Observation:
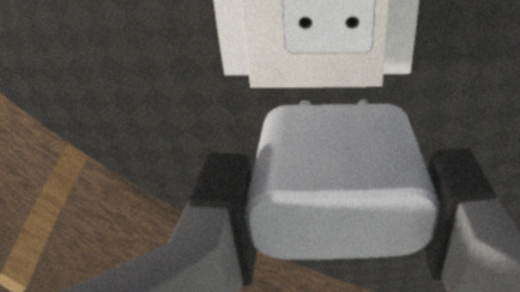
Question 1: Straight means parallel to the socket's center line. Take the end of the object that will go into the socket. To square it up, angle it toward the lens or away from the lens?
Toward the lens
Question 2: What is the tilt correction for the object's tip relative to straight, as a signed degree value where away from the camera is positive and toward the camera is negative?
-12°
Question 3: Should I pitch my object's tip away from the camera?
No.
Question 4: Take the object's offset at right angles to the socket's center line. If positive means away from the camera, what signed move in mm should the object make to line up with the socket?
-6 mm
